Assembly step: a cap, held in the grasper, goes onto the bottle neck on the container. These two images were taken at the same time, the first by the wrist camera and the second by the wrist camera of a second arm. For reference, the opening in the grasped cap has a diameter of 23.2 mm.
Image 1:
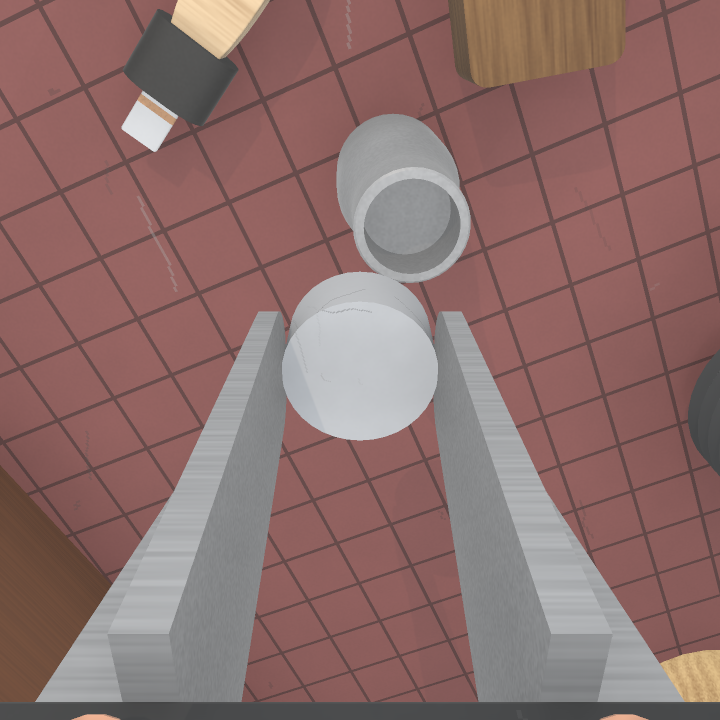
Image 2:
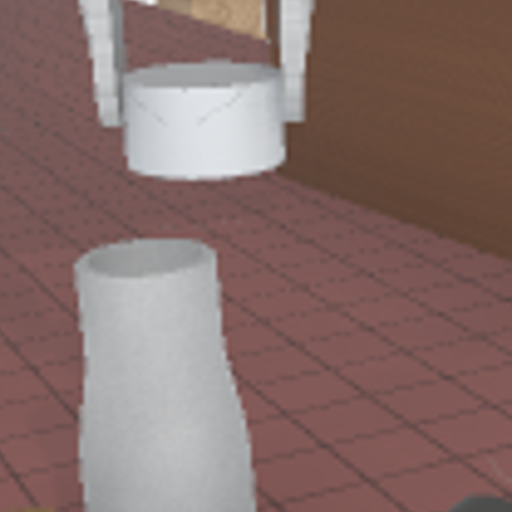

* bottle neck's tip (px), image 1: [412, 227]
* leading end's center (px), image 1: [360, 338]
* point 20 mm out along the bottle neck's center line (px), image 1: [423, 260]
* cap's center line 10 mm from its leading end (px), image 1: [360, 362]
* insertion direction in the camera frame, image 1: [-0.03, -0.44, 0.90]
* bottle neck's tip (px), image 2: [145, 257]
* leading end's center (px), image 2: [206, 161]
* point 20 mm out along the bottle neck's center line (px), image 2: [132, 134]
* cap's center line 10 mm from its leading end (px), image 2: [203, 102]
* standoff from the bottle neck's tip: 1.1 cm
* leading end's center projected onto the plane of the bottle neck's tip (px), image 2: [211, 222]
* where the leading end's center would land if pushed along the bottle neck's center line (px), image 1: [358, 316]
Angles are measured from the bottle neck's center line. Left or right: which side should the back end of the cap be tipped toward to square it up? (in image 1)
Right
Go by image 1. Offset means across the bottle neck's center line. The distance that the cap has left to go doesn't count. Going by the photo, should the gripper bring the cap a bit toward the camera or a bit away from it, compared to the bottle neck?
A bit toward the camera, 16 mm.
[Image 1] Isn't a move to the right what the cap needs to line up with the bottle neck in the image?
Yes
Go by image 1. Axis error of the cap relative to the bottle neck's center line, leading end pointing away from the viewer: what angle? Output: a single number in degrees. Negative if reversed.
0
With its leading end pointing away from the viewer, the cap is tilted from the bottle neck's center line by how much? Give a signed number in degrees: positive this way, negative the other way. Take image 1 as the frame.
0
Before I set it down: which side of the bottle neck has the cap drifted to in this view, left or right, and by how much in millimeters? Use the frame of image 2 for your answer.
Right, 11 millimeters
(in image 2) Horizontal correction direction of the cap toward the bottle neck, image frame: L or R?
L
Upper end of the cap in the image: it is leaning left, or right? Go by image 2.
right
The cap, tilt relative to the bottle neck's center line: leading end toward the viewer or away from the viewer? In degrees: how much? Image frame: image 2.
1° toward
